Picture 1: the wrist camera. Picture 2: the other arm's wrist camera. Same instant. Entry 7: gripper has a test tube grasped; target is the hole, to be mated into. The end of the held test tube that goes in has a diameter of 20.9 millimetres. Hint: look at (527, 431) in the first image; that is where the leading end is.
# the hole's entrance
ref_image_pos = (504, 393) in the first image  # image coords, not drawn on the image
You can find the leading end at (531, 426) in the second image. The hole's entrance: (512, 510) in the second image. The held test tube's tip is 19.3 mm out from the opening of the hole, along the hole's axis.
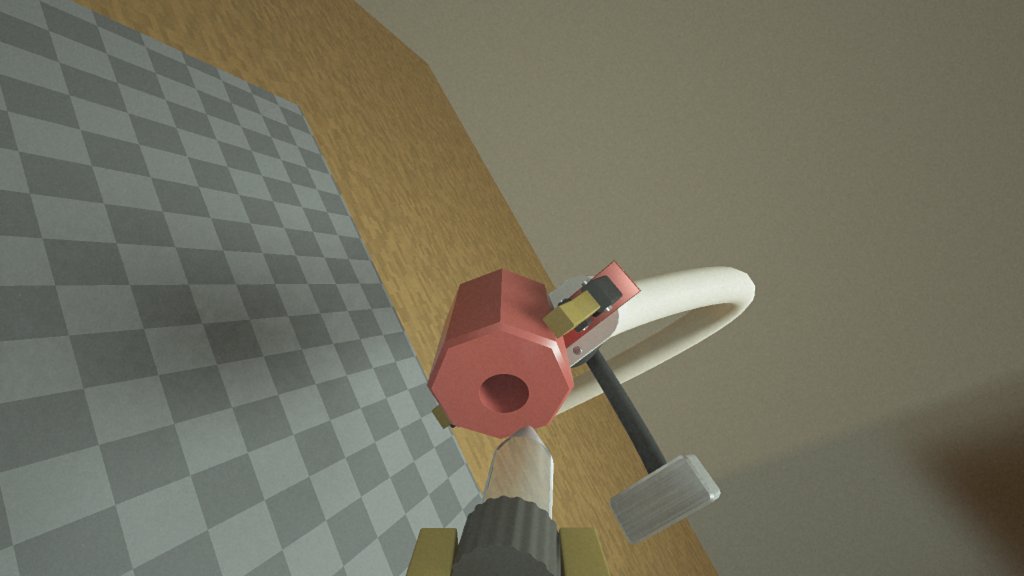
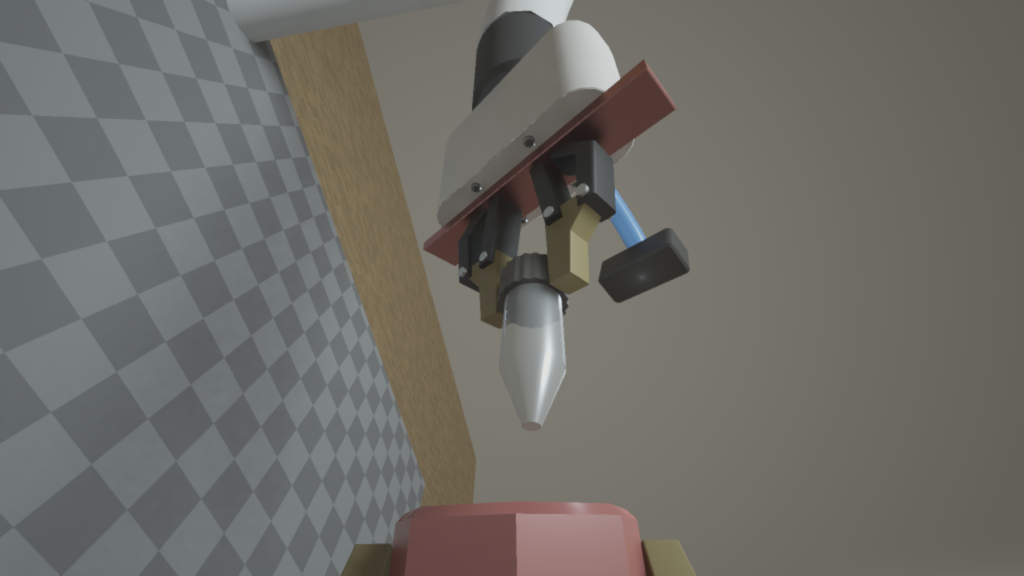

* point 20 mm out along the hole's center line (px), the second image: (511, 431)
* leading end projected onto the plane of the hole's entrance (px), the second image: (534, 507)
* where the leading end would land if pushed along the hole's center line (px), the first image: (525, 396)
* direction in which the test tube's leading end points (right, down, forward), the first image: [0.13, -0.23, 0.97]
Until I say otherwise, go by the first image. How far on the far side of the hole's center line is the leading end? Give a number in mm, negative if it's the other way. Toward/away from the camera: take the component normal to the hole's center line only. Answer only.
1.8
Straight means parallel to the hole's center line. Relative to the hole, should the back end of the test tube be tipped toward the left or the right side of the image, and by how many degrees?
Toward the right side, 7.4 degrees
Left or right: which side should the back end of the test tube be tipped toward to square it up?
Right
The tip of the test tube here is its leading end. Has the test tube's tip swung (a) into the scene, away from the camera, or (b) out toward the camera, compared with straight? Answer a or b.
a
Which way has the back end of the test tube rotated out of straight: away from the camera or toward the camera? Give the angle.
Toward the camera, 12.9°
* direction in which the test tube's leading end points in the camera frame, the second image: [-0.05, 0.67, -0.74]
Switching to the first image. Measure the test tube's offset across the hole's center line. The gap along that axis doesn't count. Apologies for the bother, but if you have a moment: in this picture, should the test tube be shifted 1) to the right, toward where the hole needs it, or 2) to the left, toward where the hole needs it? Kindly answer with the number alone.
2
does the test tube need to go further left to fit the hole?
yes
